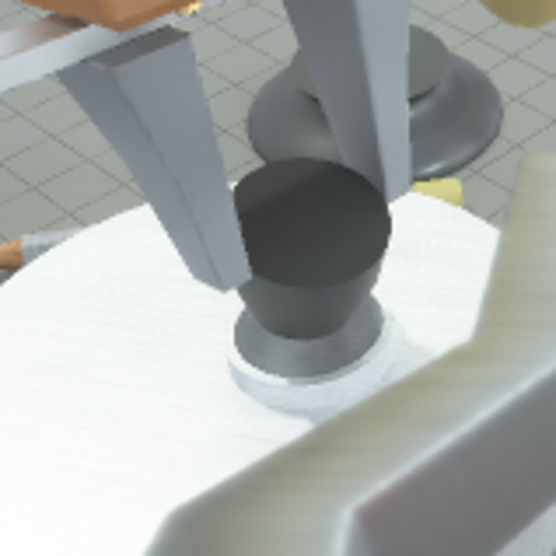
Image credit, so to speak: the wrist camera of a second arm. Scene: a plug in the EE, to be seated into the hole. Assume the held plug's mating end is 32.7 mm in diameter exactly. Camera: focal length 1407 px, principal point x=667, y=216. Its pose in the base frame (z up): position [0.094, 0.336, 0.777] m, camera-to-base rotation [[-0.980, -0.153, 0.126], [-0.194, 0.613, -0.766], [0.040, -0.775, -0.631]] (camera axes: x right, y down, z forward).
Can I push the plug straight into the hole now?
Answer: No. Swing the plug's top 8° to the left and 14° further from the camera, pivoting on its lower end. Move the plug 0.9 mm nearer to the camera. Then guide it straight in.
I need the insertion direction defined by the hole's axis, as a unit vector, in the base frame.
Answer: [0.00, 0.00, -1.00]
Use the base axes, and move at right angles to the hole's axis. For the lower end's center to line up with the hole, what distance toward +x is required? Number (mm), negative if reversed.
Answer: -0.9
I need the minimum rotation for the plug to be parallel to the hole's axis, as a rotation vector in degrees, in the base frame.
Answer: [9, 14, 0]
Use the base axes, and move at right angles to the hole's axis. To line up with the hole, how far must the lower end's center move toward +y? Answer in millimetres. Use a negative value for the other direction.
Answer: +0.6
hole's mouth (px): x=309, y=325
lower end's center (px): x=301, y=294
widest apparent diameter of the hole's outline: 151 px
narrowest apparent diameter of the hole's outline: 99 px
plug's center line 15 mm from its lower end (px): x=305, y=254
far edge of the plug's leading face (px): x=296, y=250
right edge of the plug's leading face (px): x=357, y=288
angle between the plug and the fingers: 32°
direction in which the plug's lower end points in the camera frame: [-0.24, 0.61, 0.75]
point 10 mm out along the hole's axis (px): x=303, y=292
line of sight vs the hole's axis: 47°
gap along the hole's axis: 8.8 mm
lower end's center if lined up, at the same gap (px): x=304, y=296
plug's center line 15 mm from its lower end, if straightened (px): x=293, y=242
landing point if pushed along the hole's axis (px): x=306, y=322
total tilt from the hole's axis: 16°
